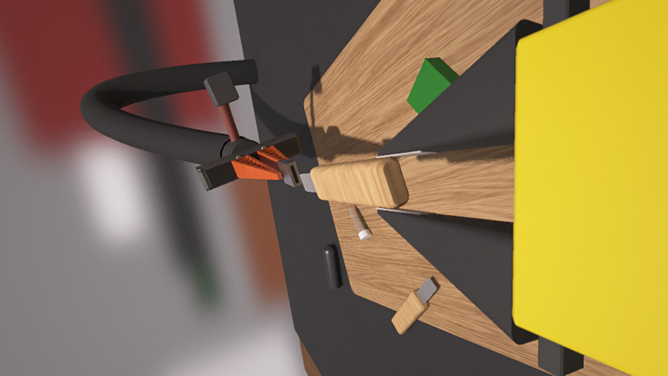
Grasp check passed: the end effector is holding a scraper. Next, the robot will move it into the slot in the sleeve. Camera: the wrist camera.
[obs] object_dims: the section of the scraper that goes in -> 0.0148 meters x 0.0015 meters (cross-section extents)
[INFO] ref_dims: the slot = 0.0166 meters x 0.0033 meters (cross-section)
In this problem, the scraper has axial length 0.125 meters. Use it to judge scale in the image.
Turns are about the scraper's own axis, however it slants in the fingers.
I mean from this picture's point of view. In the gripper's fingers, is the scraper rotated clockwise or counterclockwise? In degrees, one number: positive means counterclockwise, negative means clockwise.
+22
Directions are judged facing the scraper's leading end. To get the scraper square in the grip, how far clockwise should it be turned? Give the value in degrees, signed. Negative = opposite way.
-22
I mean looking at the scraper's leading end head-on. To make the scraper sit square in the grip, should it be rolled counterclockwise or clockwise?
Counterclockwise
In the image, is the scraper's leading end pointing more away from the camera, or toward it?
Away
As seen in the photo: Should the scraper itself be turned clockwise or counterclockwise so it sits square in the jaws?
Clockwise
